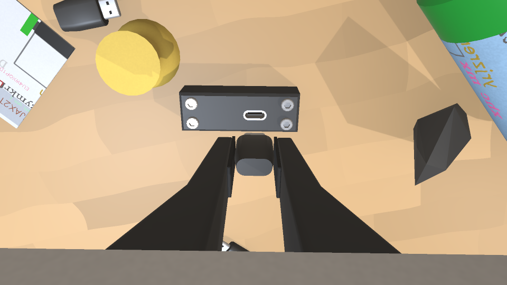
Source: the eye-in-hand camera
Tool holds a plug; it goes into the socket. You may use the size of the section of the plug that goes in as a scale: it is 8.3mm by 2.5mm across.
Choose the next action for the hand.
It's lined up and straight, so push it straight in.
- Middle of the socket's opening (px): (254, 115)
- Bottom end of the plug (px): (254, 135)
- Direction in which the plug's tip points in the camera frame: [0.00, -0.40, 0.92]
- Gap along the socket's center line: 23 mm
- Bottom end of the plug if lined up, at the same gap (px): (254, 135)
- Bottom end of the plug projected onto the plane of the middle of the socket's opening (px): (254, 115)
